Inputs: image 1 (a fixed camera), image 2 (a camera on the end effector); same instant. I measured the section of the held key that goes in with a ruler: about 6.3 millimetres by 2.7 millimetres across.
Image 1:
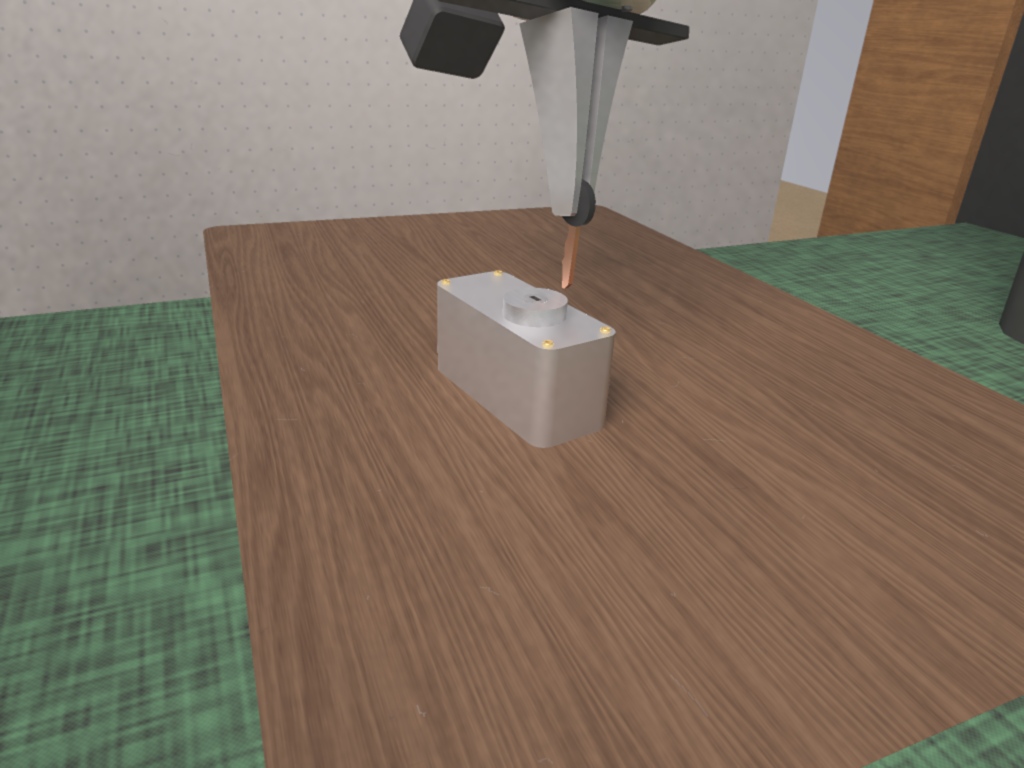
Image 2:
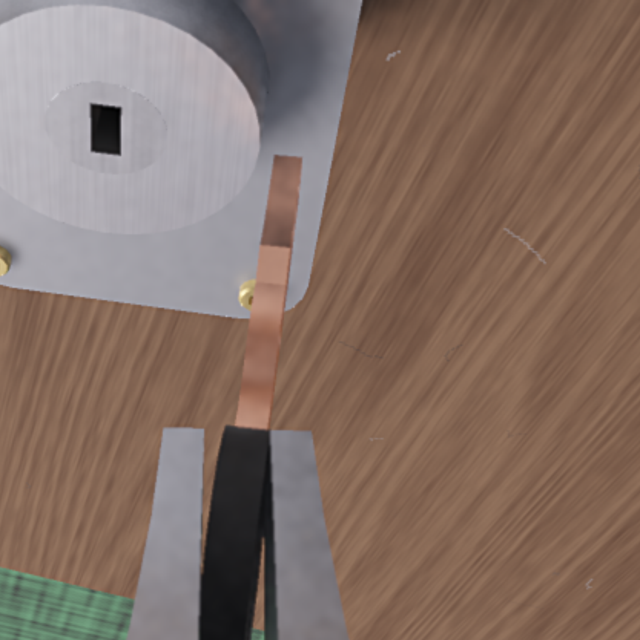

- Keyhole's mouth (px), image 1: (535, 298)
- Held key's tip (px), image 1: (565, 287)
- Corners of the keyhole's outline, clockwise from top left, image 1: (528, 296), (534, 295), (542, 300), (536, 301)
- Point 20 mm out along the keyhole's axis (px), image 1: (537, 257)
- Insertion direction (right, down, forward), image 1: [-0.04, 0.89, 0.45]
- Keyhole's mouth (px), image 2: (105, 129)
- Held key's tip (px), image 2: (288, 162)
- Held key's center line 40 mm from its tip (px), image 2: (237, 535)
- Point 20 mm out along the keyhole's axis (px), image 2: (69, 283)
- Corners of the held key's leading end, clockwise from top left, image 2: (274, 154), (302, 157), (301, 169), (273, 167)
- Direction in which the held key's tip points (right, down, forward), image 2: [0.16, -0.86, 0.49]
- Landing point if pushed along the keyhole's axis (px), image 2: (290, 145)
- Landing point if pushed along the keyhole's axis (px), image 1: (564, 291)
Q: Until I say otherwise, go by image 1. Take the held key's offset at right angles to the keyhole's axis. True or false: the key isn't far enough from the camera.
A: False
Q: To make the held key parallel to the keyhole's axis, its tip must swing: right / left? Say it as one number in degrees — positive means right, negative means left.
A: 3
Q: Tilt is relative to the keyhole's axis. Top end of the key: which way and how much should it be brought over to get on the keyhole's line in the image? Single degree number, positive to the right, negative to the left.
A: -3°
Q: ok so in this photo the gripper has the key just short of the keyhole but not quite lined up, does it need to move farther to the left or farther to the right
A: farther to the left
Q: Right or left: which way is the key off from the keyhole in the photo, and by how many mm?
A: Right, 14 mm
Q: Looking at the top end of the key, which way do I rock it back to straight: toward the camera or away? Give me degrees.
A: Away from the camera, 4°
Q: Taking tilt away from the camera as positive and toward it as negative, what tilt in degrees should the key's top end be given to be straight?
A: +4°
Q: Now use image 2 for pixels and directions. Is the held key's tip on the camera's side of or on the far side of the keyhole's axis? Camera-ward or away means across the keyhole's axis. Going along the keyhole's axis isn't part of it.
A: Camera's side
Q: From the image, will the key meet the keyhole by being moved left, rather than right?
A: Yes
